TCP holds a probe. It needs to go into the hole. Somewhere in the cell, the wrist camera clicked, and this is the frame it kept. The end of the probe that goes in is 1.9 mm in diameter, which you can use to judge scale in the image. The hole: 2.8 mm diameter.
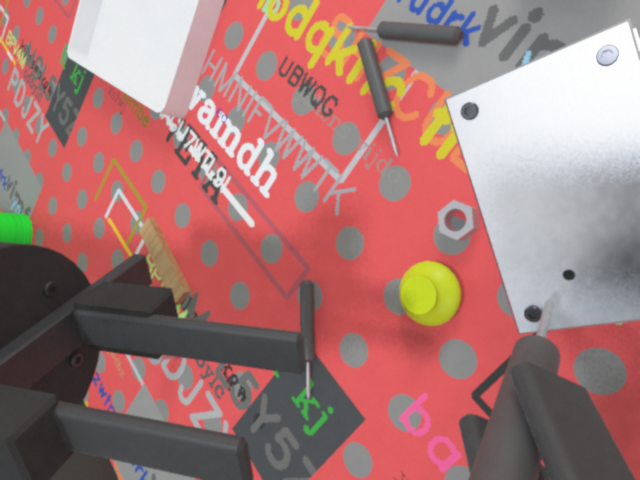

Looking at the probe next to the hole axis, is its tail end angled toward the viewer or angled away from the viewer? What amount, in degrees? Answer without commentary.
Away, 7°
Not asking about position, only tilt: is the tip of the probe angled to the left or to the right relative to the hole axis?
Left
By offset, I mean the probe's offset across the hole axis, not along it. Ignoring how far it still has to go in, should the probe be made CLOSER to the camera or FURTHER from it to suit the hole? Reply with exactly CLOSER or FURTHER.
CLOSER
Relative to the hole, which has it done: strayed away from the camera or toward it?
away
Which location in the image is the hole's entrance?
(568, 275)
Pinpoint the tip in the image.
(551, 298)
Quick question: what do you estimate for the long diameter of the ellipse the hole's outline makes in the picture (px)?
13 px
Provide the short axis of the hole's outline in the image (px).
11 px
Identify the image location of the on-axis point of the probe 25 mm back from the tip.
(535, 358)
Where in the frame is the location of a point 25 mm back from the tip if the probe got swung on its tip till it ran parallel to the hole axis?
(532, 342)
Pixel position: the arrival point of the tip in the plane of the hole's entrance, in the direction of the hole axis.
(557, 283)
